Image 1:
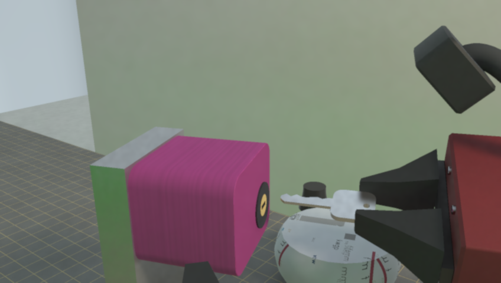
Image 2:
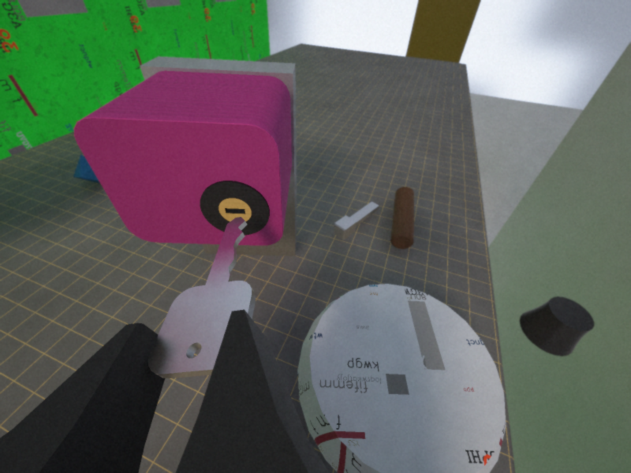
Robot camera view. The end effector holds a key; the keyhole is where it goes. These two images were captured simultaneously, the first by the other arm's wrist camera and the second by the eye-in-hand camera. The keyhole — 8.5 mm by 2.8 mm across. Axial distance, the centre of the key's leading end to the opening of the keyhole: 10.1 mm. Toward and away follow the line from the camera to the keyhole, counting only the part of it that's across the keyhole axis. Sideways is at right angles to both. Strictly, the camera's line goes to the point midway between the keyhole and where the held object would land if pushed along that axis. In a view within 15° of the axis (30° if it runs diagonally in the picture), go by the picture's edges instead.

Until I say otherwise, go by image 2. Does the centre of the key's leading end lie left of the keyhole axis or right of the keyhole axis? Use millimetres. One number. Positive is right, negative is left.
+3
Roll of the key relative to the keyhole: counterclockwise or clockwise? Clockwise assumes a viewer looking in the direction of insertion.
counterclockwise
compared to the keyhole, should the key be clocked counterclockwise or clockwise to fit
clockwise
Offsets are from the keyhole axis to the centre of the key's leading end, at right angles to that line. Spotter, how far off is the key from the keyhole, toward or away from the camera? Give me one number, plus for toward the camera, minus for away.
+6 mm
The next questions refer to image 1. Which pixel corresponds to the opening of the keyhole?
(263, 205)
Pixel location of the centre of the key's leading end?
(280, 197)
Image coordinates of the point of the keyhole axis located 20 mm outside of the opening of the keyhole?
(294, 208)
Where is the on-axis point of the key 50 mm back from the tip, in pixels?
(361, 207)
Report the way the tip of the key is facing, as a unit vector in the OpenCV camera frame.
[-0.96, -0.08, 0.28]
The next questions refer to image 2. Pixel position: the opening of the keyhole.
(235, 211)
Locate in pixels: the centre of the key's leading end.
(239, 219)
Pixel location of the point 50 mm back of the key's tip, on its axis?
(200, 342)
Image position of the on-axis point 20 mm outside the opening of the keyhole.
(223, 244)
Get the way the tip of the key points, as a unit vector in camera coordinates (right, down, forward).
[0.00, -0.69, 0.73]
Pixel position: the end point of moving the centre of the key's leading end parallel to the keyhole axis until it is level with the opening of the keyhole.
(244, 203)
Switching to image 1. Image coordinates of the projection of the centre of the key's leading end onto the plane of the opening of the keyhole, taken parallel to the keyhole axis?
(265, 196)
